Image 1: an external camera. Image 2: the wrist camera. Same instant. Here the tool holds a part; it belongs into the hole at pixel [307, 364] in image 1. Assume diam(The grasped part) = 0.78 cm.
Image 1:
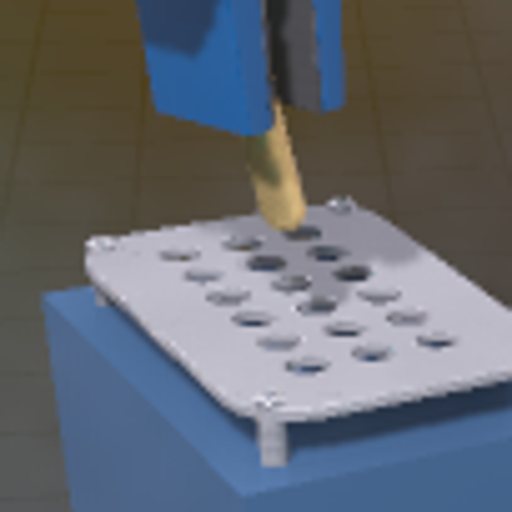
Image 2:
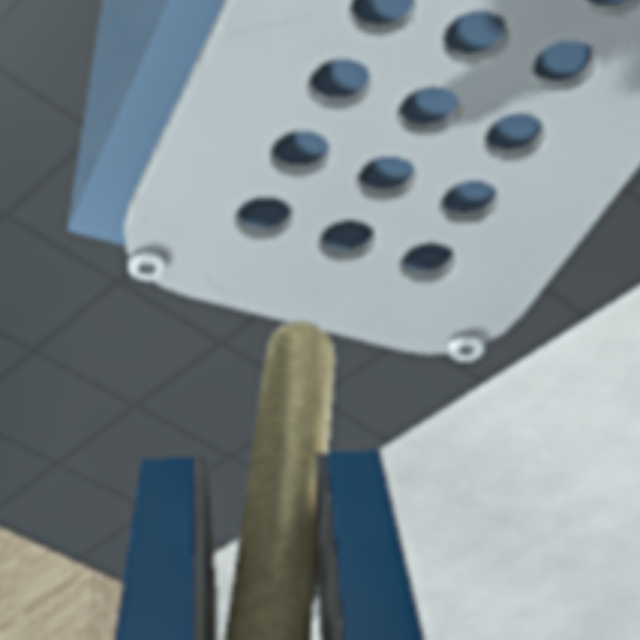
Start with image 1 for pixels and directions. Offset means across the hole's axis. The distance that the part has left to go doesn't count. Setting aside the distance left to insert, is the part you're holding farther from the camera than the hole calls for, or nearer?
Farther
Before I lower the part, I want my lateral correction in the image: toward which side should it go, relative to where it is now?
The right.
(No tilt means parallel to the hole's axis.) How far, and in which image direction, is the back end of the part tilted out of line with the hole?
8.9° to the left
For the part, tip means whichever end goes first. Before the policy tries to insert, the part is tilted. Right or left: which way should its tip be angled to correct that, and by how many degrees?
Left, 8.9 degrees
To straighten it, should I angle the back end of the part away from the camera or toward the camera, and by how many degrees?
Away from the camera, 4.4 degrees
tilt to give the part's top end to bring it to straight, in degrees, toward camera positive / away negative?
-4.4°
